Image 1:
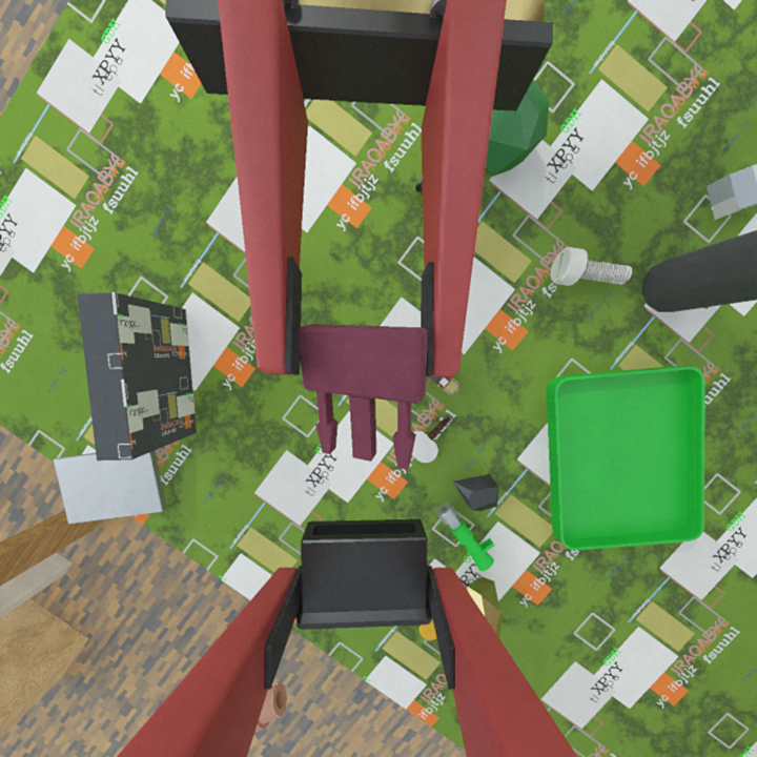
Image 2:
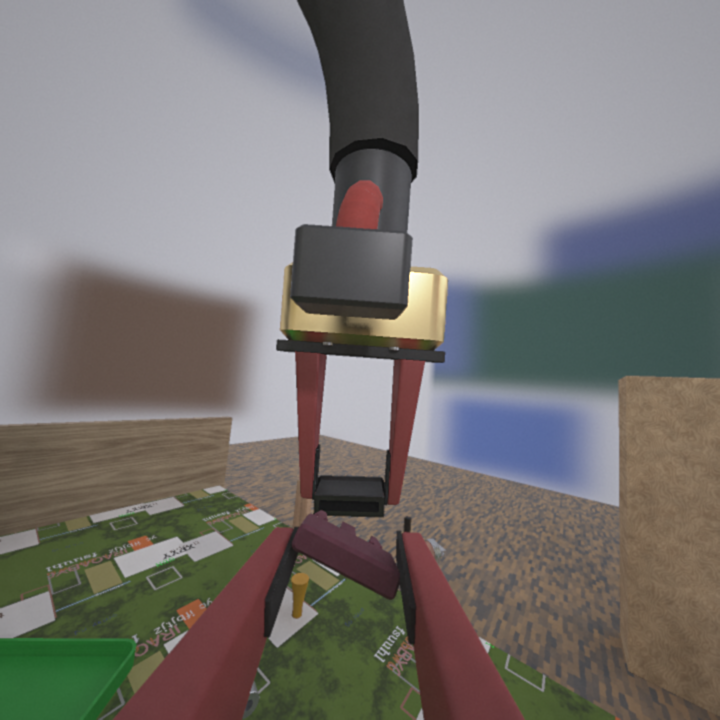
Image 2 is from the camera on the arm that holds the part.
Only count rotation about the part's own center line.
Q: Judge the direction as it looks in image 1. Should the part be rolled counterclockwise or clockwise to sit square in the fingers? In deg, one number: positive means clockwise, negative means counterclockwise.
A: -22
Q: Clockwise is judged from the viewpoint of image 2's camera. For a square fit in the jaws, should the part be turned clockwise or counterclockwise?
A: Counterclockwise
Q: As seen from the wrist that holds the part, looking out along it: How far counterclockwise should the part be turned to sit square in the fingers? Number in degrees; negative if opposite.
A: 22
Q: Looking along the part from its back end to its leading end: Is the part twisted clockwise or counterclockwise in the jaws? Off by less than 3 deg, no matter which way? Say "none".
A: Clockwise
